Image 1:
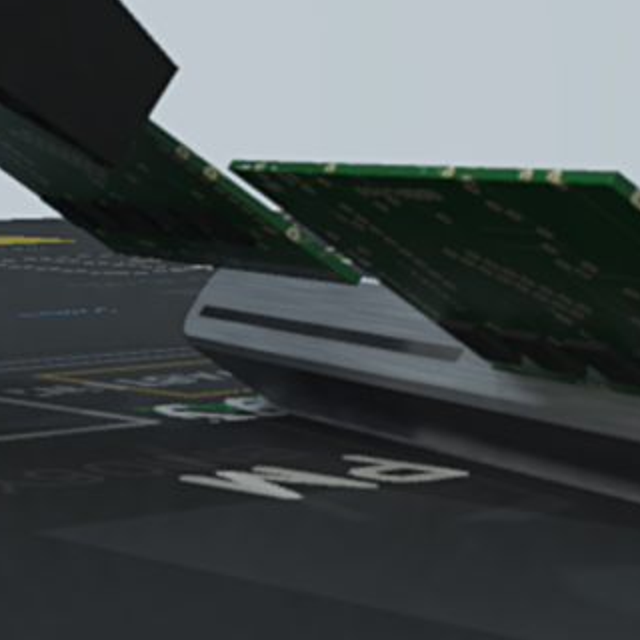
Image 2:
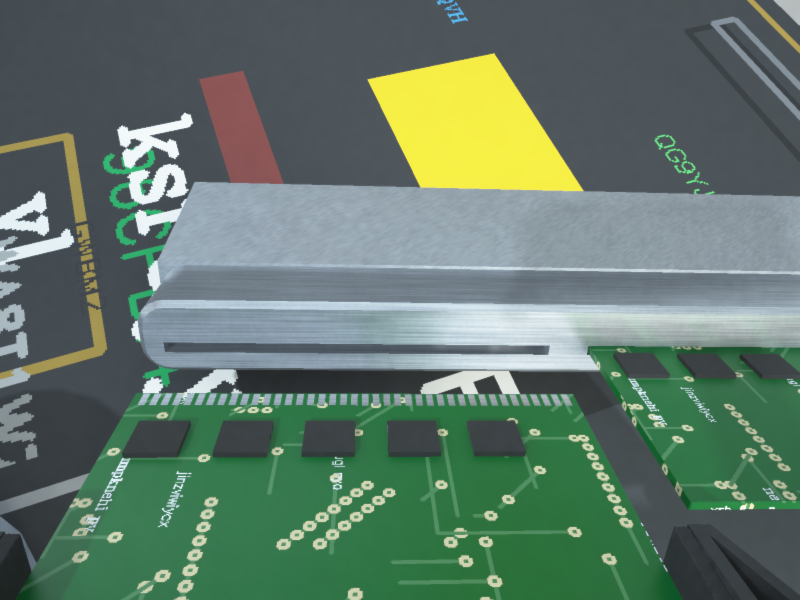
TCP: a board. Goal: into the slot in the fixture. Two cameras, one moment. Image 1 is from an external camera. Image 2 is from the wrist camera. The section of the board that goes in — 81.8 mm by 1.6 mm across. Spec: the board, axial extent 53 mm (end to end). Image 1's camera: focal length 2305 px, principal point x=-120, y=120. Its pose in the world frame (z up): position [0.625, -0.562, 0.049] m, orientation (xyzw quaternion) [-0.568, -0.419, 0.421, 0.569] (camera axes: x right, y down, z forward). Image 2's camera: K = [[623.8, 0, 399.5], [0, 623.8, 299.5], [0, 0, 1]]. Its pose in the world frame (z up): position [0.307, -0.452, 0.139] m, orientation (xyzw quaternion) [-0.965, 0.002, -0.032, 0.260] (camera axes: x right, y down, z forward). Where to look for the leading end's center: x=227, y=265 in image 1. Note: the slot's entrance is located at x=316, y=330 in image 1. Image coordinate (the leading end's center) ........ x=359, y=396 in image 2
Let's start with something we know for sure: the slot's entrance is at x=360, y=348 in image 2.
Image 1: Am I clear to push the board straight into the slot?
Yes. It's lined up and straight, so push it straight in.
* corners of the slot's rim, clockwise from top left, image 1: x=207, y=304, x=460, y=347, x=451, y=362, x=200, y=316
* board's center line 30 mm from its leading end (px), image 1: x=75, y=153
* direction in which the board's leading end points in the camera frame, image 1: [0.79, 0.57, 0.24]
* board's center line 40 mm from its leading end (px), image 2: x=357, y=569
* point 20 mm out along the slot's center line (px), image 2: x=359, y=402
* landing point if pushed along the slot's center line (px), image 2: x=359, y=348
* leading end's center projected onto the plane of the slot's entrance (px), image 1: x=316, y=329
